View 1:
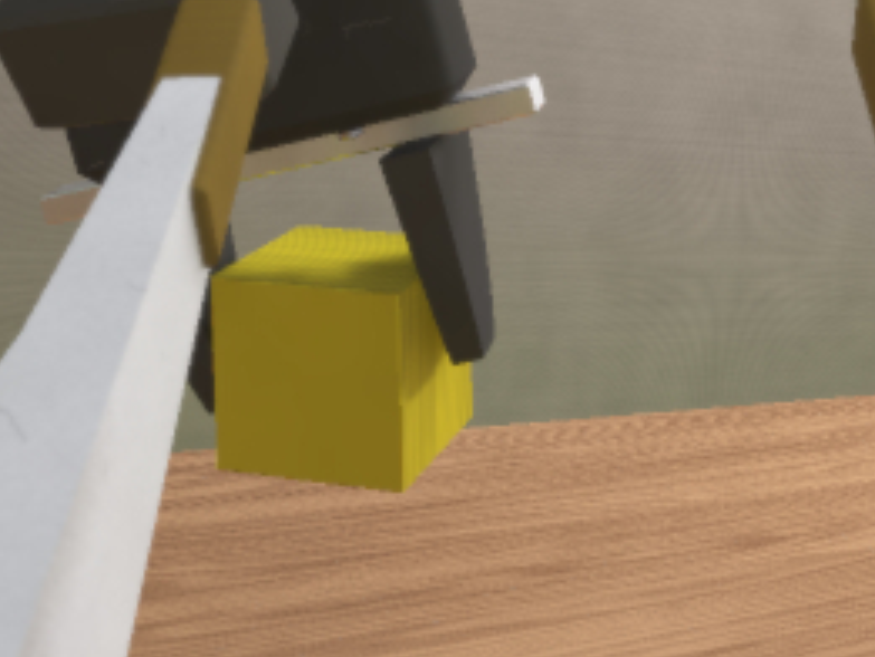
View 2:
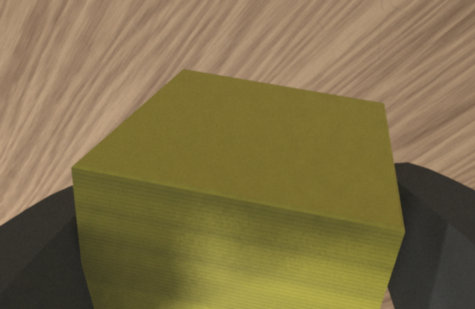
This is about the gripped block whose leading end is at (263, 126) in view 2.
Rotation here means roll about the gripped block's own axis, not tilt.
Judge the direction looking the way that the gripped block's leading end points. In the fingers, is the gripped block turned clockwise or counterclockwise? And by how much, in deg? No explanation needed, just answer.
14.5 degrees counterclockwise

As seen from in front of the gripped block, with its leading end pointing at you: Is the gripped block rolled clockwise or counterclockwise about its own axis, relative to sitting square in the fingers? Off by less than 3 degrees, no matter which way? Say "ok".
clockwise
